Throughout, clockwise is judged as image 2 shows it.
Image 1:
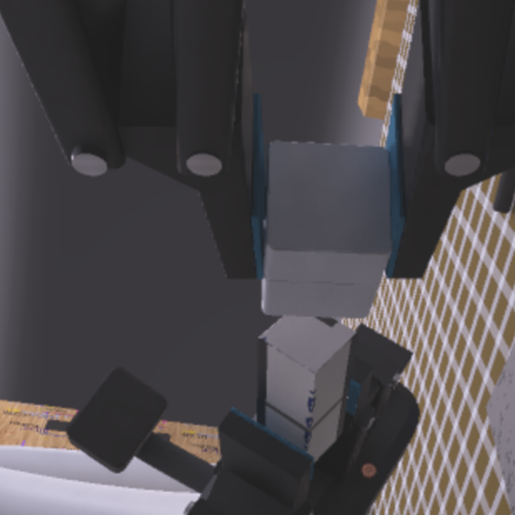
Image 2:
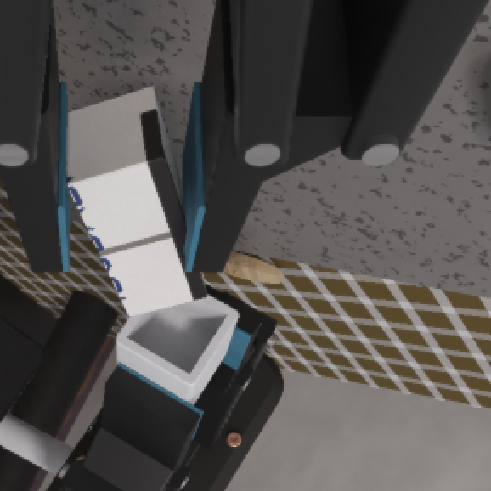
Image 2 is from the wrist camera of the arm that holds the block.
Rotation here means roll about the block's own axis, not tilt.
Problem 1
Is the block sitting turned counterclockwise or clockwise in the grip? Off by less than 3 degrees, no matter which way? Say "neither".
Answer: Counterclockwise
